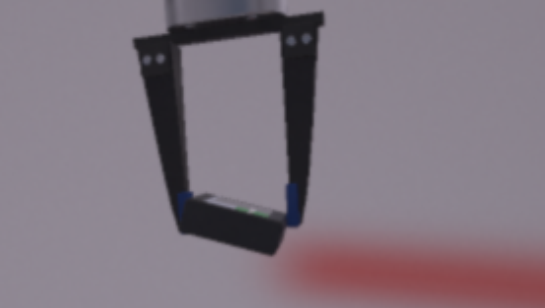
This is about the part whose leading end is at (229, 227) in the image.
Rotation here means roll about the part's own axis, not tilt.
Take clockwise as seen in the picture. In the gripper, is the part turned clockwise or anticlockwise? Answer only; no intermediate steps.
Clockwise
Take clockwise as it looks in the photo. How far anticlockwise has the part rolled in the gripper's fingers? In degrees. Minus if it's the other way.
-18
